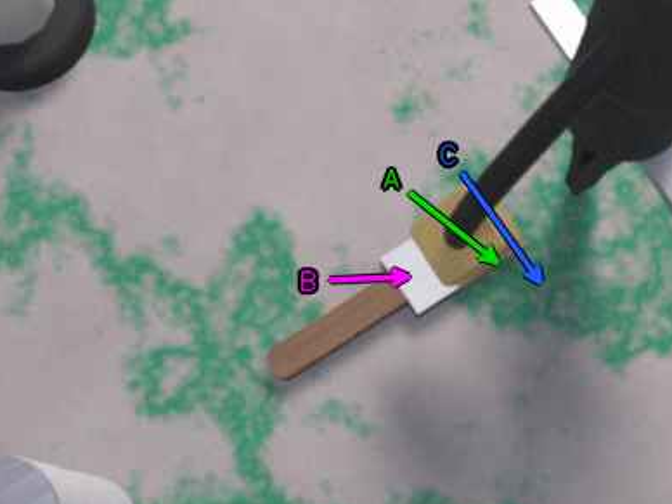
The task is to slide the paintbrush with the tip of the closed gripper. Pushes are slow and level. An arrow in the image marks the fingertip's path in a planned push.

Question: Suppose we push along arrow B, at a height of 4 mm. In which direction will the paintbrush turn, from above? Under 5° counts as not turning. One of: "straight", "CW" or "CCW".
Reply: straight
